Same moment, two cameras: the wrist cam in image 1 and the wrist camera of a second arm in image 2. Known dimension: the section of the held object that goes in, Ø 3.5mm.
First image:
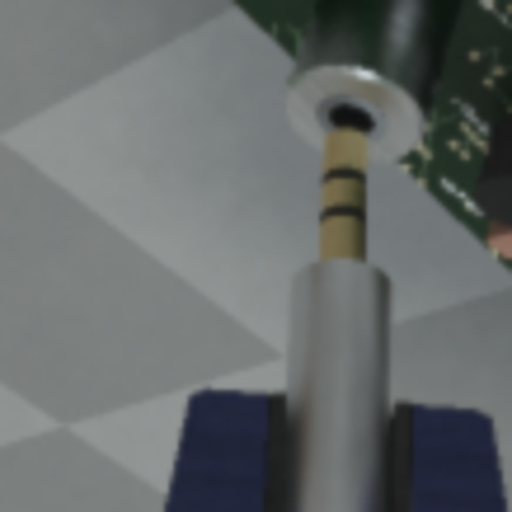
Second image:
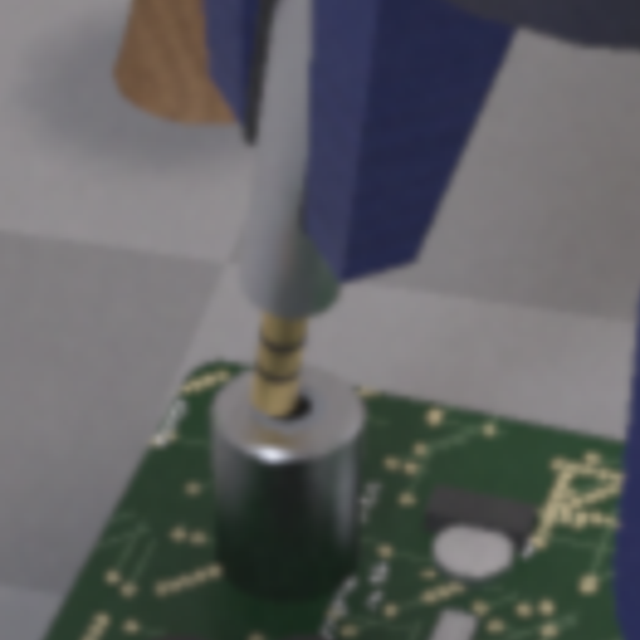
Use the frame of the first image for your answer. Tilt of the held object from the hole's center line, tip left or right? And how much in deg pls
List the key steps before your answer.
Tip at (346, 137)
30 mm back along its center line: (334, 478)
If it were straight, that would be at (241, 462)
The difference has a component of 93.8 px right
At about 14.27 px/mm, that's 93.8 / 14.27 = 6.6 mm
Its tail end leans asin(6.6 / 30) = 13° that way, so its tip points left
Final answer: Left, 13°
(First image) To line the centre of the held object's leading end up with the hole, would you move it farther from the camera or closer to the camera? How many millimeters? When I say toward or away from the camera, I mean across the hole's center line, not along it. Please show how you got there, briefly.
The first image: tip at (346, 137), hole at (351, 119)
The second image: tip at (272, 401), hole at (288, 406)
Let g be the gap along the axis, d the offset away from the first image's camera, and s the offset to the right in the first image
s ≈ 0.0 mm
In the first image it looks 1.5 mm out along the axis: 0.79 g + 0.62 d = 1.5
In the second image it looks -1.2 mm across the axis (right is positive): -0.93 d + 0.37 s = -1.2
Solving: g = 0.9 mm, d = 1.3 mm
Final answer: Closer, 1.3 mm
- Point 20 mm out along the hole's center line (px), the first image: (285, 327)
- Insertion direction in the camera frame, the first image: [0.29, -0.81, 0.50]
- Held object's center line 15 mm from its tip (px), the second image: (292, 270)
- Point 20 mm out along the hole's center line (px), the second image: (289, 191)
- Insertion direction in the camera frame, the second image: [0.04, 0.77, 0.63]
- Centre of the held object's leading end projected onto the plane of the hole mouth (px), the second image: (272, 410)
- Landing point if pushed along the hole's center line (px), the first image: (348, 129)
